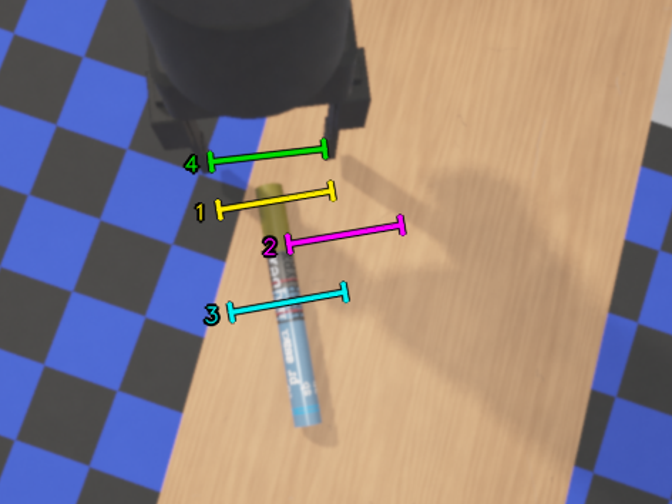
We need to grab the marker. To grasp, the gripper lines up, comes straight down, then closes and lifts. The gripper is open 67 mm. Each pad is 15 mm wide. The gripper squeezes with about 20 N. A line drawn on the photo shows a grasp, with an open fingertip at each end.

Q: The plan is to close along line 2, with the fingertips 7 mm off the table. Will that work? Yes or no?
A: No
